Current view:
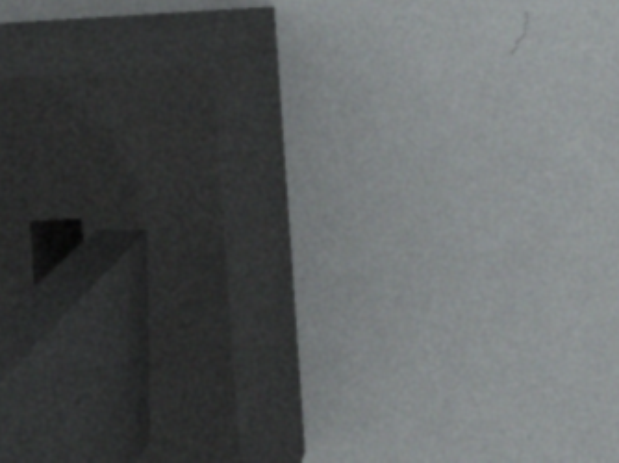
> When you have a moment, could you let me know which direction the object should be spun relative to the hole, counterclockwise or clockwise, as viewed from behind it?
Counterclockwise
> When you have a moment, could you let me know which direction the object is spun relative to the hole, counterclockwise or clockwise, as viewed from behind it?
Clockwise
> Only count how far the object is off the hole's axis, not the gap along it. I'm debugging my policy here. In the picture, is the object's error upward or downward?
Upward
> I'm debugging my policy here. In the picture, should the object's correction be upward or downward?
Downward
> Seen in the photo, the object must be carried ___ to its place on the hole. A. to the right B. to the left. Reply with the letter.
B
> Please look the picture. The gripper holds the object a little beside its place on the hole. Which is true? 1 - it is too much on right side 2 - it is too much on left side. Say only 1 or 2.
1
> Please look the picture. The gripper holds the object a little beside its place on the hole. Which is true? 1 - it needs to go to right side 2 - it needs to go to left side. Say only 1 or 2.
2
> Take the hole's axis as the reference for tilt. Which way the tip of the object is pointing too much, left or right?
It points too much to the right.
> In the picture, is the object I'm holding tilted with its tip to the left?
No
